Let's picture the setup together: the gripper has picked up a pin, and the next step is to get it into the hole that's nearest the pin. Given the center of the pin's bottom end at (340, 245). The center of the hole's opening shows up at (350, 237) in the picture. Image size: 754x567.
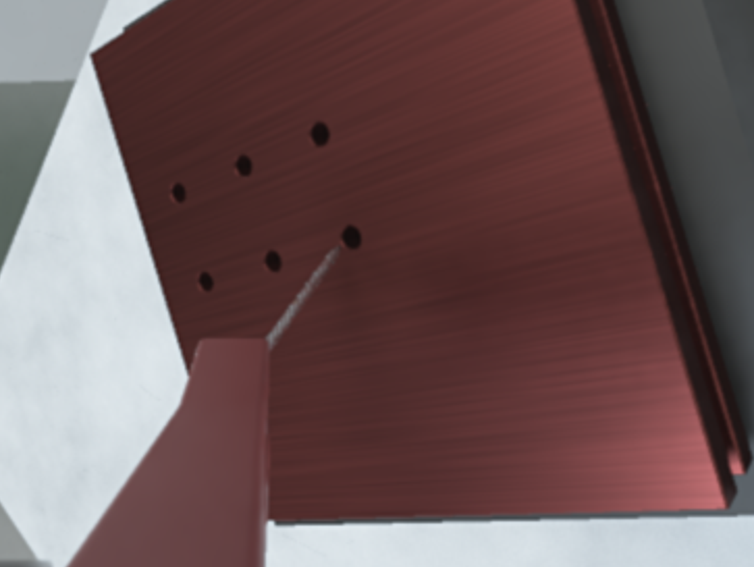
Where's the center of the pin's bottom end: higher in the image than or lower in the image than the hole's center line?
lower
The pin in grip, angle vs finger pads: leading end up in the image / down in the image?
up
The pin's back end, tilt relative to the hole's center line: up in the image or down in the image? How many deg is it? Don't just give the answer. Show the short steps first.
Leading end at (340, 245)
20 mm back along its center line: (294, 309)
If it were straight, that would be at (280, 264)
The difference has a component of 47.3 px down in the image
At about 5.28 px/mm, that's 47.3 / 5.28 = 9.0 mm
Its back end leans asin(9.0 / 20) = 27° that way, so its leading end points up in the image
So: 27° down
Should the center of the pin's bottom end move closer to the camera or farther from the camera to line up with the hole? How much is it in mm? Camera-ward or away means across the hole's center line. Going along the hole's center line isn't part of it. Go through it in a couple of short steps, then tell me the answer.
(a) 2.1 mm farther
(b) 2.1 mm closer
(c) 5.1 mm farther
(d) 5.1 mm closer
Leading end at (340, 245), hole at (350, 237)
Gap along the axis ≈ 1.1 mm
Pushed straight in, it lands at (343, 244)
Its miss has a component of 8.2 px farther from the camera
Scale that way ≈ 3.95 px/mm
Offset = 8.2 / 3.95 = 2.1 mm
So: b
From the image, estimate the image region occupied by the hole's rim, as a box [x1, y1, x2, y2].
[340, 226, 360, 249]
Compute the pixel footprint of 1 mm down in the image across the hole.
4.9
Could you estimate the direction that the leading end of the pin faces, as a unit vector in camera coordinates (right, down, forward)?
[0.48, -0.62, 0.62]
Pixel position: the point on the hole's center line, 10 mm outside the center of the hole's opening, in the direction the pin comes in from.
(322, 246)
